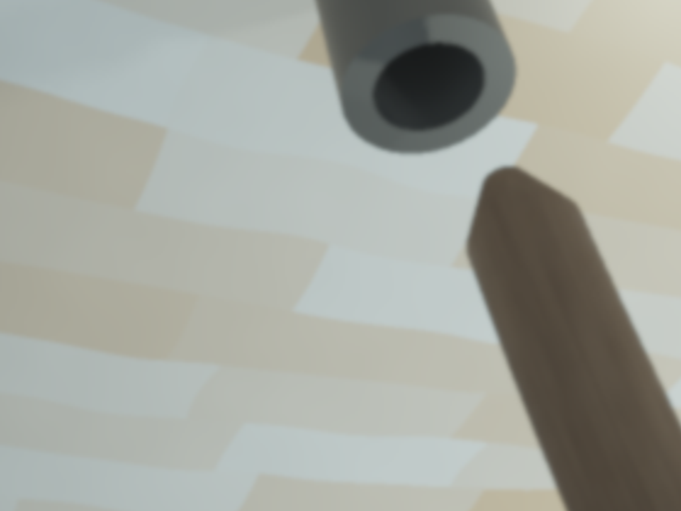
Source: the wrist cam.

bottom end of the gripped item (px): [503, 182]
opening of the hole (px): [429, 87]
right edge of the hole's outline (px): [484, 67]
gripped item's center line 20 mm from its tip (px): [554, 307]
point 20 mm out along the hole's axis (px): [469, 201]
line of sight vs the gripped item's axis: 49.2 degrees
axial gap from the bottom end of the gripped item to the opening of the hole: 14 mm
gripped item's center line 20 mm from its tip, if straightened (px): [554, 307]
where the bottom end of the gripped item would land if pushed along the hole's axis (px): [473, 104]
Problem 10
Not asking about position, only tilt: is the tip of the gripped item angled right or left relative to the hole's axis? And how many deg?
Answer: 0.0 degrees
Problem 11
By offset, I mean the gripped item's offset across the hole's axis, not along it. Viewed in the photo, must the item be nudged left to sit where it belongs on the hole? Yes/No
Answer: Yes
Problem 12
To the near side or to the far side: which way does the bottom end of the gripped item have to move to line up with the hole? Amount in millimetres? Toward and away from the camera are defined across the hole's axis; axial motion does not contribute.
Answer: 6 mm to the near side
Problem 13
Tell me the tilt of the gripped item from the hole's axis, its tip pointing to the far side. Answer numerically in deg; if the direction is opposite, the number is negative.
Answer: 0.0
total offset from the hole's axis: 7 mm
